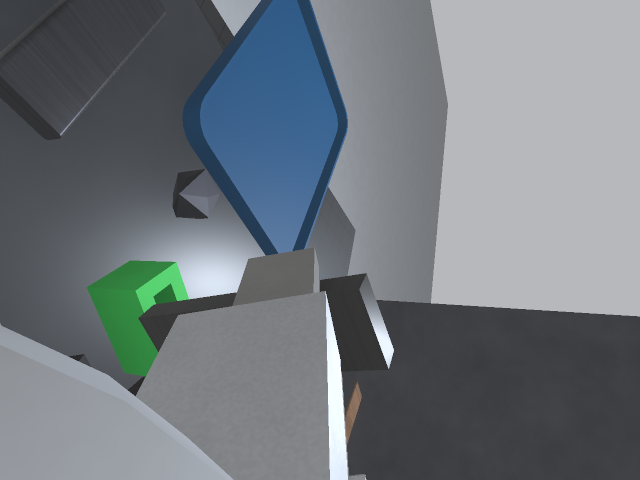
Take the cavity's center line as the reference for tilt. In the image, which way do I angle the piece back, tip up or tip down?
Tip up

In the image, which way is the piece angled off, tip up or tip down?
Tip down

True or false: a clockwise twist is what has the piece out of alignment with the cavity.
False

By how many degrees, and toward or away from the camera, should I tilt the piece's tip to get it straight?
5 degrees, toward the camera.

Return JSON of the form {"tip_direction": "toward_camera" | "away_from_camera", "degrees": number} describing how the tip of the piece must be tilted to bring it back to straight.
{"tip_direction": "toward_camera", "degrees": 5}

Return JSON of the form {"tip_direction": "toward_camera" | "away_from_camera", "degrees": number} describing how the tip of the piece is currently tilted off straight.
{"tip_direction": "away_from_camera", "degrees": 5}

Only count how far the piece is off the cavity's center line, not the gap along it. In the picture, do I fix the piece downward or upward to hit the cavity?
Fix it upward in the picture.

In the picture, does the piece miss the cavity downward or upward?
It misses downward in the picture.

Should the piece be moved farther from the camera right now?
Yes

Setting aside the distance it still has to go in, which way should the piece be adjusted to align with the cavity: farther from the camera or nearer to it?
Farther

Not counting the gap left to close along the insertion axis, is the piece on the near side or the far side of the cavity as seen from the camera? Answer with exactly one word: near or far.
near
